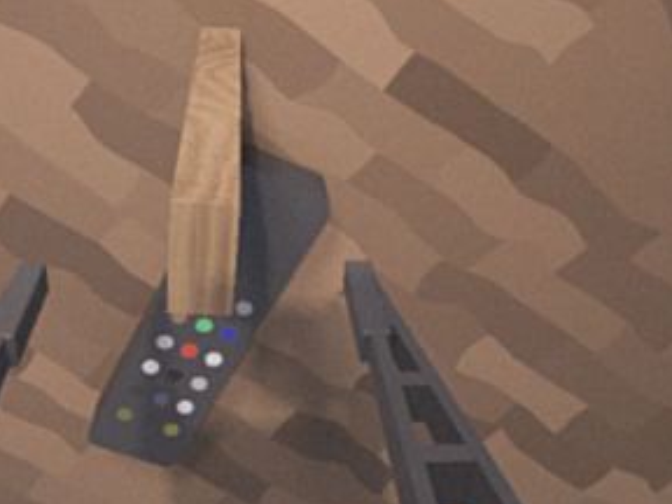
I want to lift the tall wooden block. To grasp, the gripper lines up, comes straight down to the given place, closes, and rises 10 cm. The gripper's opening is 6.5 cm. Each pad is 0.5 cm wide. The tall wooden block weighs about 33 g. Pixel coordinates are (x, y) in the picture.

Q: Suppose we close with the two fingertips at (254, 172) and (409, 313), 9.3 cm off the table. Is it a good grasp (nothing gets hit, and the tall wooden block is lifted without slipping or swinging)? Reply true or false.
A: false
